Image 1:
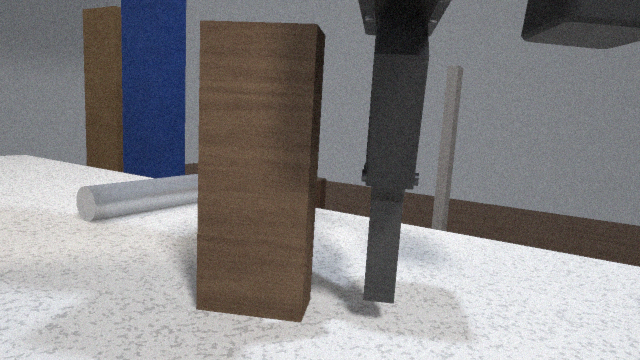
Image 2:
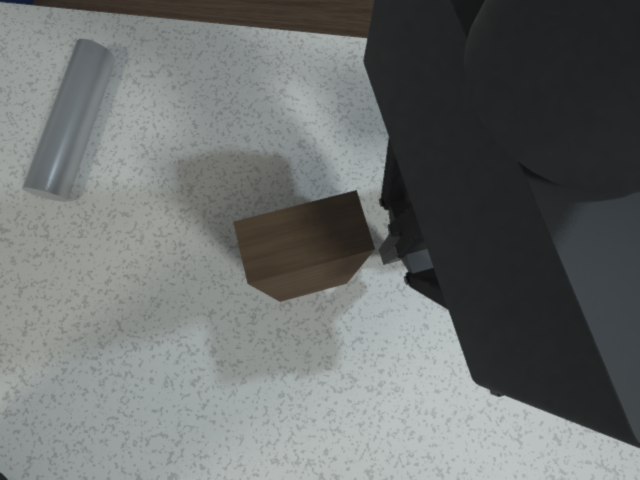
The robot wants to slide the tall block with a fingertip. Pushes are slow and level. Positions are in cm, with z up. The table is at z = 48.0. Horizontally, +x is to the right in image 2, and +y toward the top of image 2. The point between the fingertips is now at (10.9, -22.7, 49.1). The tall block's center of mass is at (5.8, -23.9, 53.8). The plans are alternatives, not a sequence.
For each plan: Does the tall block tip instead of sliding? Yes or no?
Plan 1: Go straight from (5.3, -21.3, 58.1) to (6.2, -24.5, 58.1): Yes
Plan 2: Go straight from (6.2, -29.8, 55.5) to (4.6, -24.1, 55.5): Yes
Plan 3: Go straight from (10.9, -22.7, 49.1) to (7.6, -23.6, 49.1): No
